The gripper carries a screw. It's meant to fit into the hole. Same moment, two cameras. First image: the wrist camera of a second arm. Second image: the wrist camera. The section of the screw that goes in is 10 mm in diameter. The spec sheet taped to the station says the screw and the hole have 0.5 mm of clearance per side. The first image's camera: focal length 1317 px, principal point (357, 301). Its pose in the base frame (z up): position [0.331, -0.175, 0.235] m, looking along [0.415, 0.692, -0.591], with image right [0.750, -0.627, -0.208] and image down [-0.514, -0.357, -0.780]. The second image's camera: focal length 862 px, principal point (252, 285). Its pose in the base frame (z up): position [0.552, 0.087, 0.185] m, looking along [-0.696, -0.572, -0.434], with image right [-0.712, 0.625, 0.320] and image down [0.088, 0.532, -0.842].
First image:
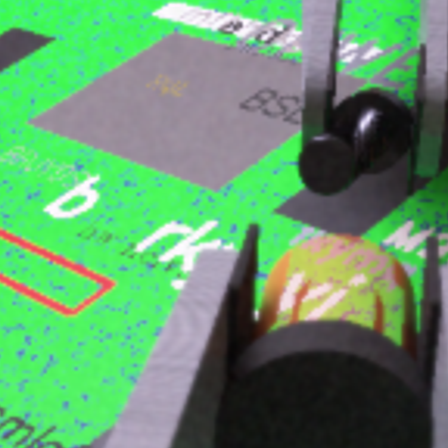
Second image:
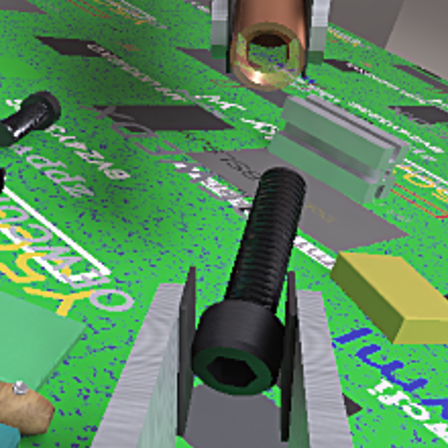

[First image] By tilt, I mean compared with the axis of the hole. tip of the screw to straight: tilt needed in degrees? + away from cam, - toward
+7°

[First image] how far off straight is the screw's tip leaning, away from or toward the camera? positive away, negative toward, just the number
-7°

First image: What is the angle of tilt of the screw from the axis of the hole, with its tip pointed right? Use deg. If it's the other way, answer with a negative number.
-10

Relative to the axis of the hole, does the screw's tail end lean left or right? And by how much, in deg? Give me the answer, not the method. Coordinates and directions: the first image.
right, 10 deg
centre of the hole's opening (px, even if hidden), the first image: (339, 306)
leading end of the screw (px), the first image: (325, 166)
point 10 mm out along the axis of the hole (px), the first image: (342, 275)
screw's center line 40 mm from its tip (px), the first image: (369, 132)
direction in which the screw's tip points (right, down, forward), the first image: [-0.18, 0.26, -0.95]
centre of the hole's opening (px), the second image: (267, 57)
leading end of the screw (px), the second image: (283, 184)
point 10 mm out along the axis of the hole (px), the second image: (266, 76)
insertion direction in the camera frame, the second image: [0.04, -0.66, 0.75]
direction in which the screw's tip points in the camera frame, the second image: [0.20, -0.73, 0.65]
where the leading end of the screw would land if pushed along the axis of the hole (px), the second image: (285, 58)
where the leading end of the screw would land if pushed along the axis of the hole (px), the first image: (301, 302)

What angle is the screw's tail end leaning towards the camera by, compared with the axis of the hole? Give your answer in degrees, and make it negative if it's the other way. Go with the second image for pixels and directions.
-7

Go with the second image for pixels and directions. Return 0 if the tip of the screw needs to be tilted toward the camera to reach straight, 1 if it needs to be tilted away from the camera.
1
